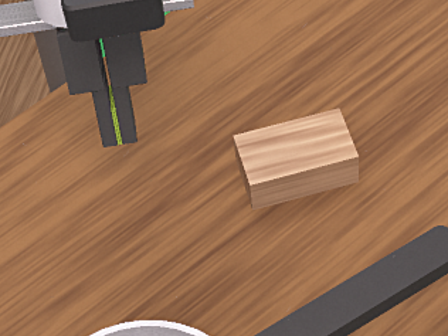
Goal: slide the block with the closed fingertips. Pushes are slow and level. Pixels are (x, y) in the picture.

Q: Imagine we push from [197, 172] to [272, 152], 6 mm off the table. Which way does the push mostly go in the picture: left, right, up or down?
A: right

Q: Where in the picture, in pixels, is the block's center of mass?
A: [296, 158]

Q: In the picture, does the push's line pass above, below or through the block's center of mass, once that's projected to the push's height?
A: Above it

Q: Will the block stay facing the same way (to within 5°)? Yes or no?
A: No
